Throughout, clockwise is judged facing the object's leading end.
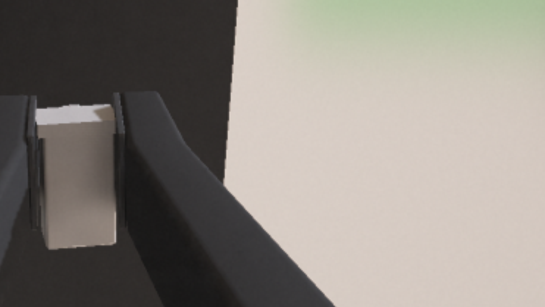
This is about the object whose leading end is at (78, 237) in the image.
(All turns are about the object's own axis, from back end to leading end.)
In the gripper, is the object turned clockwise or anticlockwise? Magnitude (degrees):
Clockwise, 8 degrees
